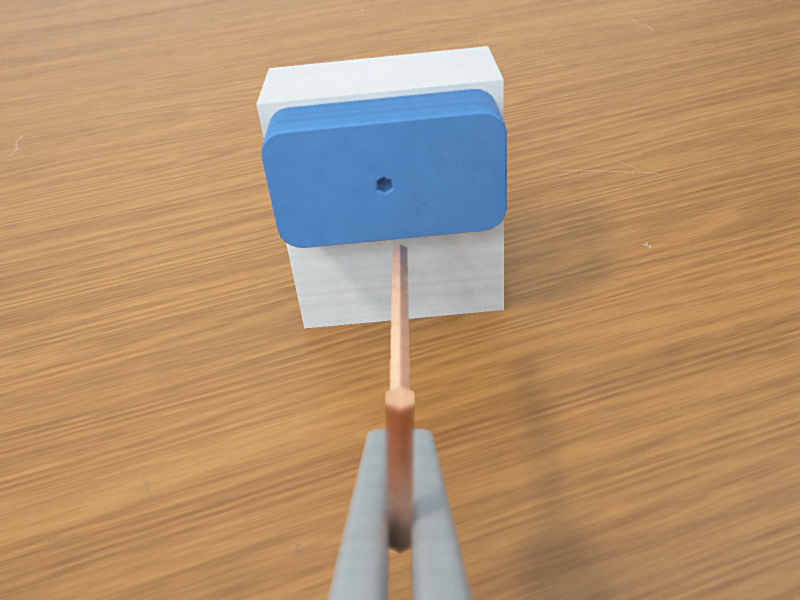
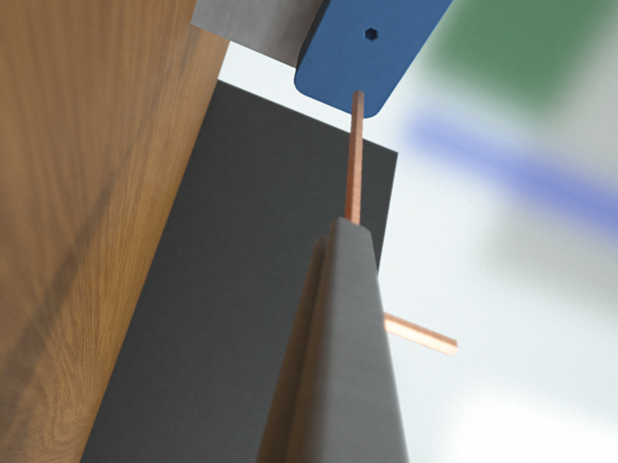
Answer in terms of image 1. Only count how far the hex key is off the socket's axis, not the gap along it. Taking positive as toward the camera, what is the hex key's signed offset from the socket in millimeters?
-1.1 mm
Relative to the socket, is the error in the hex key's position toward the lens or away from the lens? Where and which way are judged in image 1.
Away from the lens
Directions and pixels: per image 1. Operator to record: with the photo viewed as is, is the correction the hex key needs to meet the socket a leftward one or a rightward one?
Leftward
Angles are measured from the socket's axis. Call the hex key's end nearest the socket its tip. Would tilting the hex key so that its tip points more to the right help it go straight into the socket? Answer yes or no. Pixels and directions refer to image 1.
no
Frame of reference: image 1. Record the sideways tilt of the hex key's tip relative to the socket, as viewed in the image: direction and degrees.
Right, 2.1°
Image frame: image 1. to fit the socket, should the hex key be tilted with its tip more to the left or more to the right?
left
